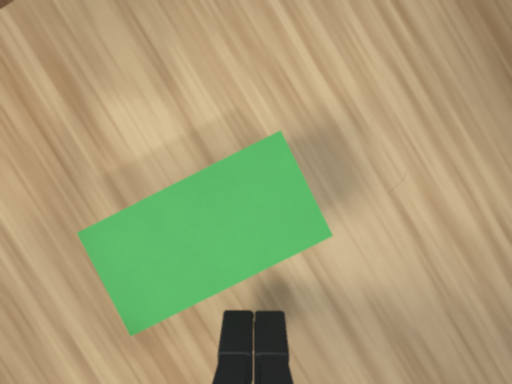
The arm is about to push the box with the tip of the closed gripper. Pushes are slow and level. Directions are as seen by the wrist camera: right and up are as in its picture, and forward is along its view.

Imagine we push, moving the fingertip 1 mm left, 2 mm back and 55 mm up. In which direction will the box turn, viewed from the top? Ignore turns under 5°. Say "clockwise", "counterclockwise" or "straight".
counterclockwise

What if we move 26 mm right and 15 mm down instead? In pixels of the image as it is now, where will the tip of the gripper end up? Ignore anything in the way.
(323, 369)

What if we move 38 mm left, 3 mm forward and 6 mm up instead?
(154, 309)

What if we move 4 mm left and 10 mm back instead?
(241, 342)

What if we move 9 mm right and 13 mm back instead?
(282, 347)
